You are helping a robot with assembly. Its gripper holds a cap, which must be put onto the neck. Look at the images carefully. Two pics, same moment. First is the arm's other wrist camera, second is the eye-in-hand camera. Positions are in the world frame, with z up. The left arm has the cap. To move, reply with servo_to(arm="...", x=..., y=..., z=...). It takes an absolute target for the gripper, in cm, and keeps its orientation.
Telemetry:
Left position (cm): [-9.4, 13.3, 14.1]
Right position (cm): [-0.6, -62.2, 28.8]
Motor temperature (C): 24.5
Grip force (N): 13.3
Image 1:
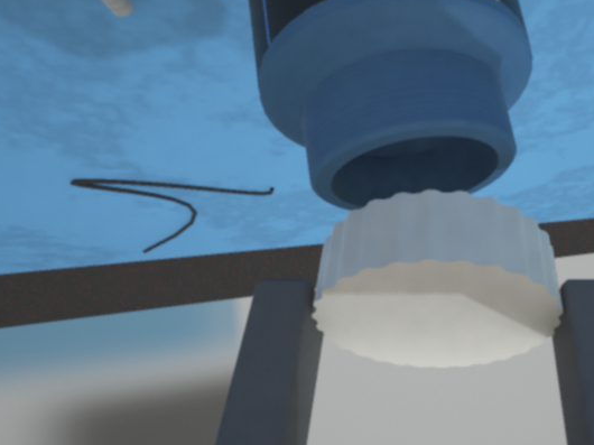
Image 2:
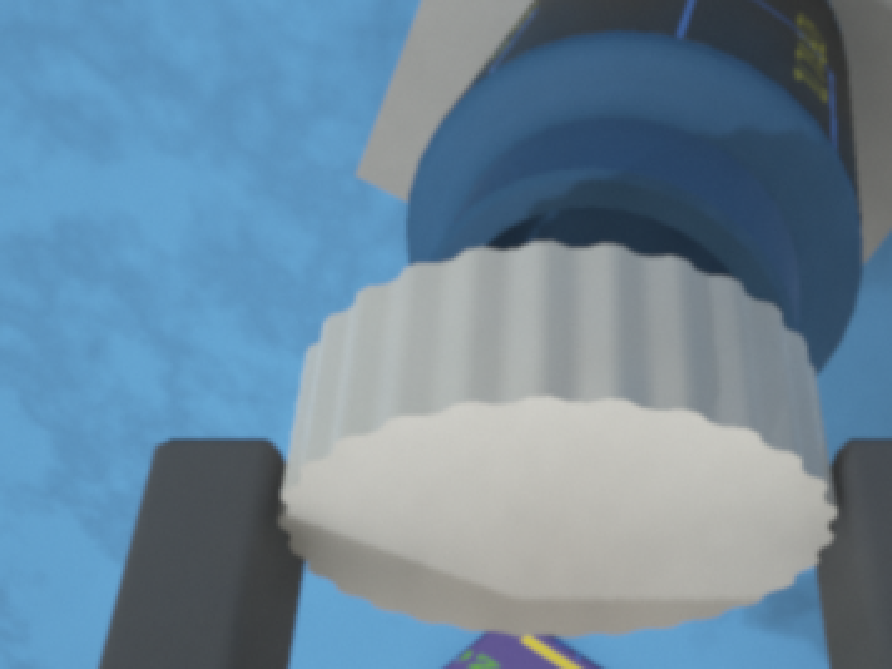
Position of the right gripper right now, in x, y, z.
[-0.6, -62.2, 28.8]
